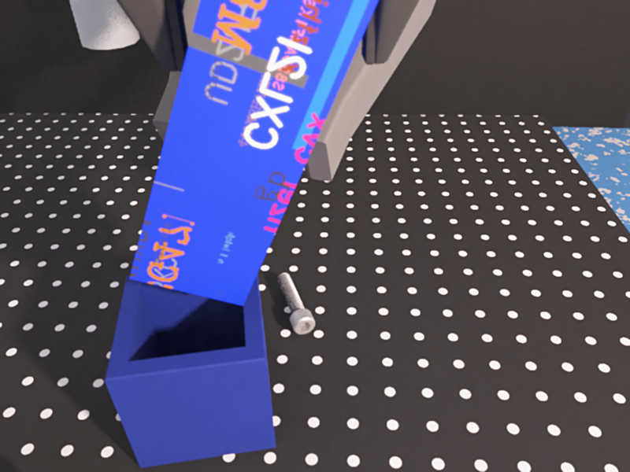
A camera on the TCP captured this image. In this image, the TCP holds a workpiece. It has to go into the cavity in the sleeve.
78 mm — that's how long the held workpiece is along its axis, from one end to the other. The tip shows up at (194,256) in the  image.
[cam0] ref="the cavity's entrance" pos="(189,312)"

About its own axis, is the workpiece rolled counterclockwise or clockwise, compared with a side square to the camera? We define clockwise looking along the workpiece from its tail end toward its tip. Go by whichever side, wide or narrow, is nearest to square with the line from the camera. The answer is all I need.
counterclockwise
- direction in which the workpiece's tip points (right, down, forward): [-0.38, 0.75, 0.54]

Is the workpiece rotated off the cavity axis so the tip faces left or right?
left

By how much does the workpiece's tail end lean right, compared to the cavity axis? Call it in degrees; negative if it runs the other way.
+22
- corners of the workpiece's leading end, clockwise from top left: (151,212), (247,238), (242,306), (129,279)
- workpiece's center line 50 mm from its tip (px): (254,81)

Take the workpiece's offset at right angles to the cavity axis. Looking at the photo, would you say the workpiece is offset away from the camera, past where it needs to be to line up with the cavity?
Yes

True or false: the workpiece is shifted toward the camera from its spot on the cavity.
False

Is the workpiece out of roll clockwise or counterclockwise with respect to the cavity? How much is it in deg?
clockwise, 5 degrees

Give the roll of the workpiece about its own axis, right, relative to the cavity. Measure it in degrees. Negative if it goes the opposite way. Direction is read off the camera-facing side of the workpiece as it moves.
-5
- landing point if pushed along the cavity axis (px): (201,291)
